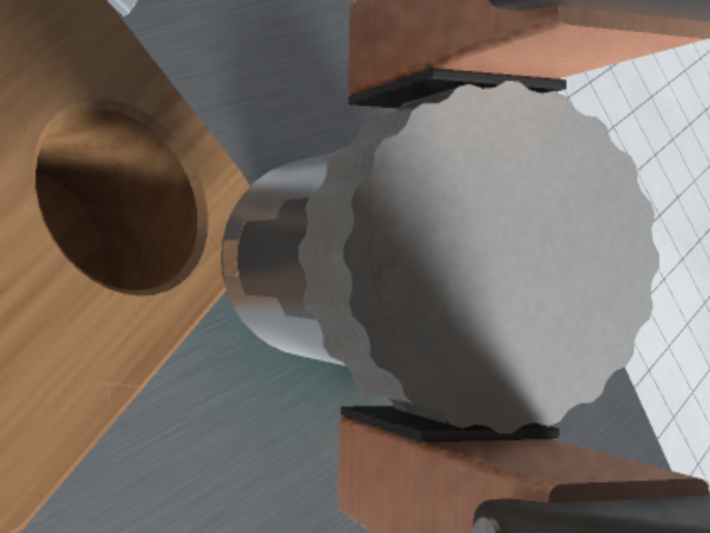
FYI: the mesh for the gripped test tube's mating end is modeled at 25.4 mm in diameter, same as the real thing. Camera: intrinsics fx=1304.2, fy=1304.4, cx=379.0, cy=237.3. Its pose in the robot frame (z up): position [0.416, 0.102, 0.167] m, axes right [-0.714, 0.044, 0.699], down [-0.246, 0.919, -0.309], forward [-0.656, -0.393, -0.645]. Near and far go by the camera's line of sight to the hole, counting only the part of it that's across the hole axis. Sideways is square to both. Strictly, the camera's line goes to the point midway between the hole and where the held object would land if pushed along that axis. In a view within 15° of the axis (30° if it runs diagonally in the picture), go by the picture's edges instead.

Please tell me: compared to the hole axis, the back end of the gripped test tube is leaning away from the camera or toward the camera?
toward

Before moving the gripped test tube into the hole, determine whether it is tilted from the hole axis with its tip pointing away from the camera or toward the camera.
away

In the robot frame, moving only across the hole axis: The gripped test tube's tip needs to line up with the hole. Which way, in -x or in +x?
+x

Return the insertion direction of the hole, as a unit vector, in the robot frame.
[0.00, 0.00, -1.00]

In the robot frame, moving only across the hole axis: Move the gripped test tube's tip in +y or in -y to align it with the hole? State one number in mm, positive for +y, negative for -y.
-11.4

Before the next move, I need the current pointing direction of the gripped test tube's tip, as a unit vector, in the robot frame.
[-0.35, -0.37, -0.86]

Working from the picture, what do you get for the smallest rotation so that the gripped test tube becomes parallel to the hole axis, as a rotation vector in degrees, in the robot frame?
[22, -21, 0]

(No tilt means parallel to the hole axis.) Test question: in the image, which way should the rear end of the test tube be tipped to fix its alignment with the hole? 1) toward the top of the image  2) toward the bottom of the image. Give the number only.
1

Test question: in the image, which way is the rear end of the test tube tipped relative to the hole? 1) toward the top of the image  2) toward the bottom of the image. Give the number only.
2

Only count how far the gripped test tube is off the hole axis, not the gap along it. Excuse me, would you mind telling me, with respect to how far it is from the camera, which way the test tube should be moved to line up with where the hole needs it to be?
Nearer the camera

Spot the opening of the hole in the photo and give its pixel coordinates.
[125, 195]

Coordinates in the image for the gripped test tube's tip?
[314, 257]

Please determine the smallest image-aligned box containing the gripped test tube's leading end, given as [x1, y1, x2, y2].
[228, 170, 396, 346]

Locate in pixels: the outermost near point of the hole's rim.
[53, 227]

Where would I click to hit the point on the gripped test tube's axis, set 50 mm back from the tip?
[484, 256]

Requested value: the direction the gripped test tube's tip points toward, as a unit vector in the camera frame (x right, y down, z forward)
[-0.36, 0.02, 0.93]

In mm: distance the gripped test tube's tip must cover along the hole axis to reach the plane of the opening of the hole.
20.0 mm

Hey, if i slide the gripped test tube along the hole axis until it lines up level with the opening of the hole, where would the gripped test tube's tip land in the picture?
[218, 300]
